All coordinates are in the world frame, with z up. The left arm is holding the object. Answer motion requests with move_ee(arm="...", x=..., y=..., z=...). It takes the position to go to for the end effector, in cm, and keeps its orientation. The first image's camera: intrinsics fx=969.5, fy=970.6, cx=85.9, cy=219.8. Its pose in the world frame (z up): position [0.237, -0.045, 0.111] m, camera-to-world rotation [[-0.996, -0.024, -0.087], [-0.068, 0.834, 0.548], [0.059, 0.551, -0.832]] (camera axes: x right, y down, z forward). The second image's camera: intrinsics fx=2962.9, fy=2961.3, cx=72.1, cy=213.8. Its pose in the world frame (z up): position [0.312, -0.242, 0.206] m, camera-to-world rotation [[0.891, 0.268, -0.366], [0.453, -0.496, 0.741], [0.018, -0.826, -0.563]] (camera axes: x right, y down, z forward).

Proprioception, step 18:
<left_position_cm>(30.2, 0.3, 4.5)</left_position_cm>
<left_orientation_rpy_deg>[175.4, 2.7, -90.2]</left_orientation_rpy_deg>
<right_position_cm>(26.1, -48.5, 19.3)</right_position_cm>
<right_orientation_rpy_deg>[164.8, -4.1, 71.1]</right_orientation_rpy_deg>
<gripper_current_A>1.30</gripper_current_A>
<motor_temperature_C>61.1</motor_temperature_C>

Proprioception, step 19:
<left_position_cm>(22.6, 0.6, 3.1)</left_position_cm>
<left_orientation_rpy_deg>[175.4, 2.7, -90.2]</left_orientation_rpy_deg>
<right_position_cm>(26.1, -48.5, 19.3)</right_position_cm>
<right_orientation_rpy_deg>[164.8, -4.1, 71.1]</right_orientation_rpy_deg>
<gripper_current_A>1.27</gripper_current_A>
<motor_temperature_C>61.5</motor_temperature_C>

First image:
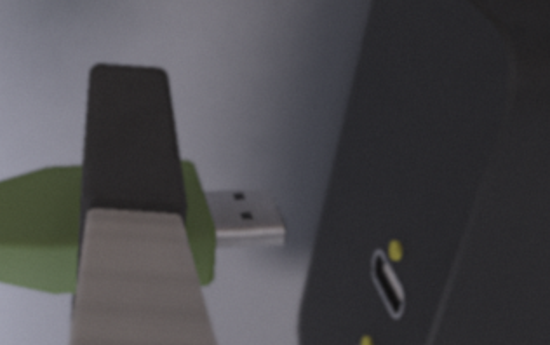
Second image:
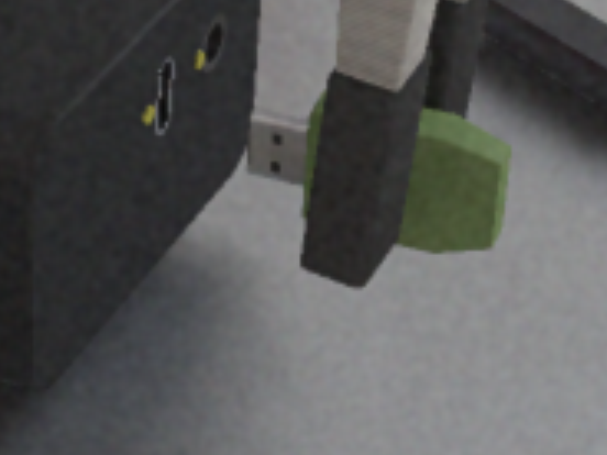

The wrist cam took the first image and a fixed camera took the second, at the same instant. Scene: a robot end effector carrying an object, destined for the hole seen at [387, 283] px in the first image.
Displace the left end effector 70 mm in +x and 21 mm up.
move_ee(arm="left", x=29.6, y=0.6, z=5.2)

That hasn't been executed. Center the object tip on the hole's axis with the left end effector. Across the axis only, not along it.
move_ee(arm="left", x=22.6, y=1.8, z=2.5)

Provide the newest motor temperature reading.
61.5 C
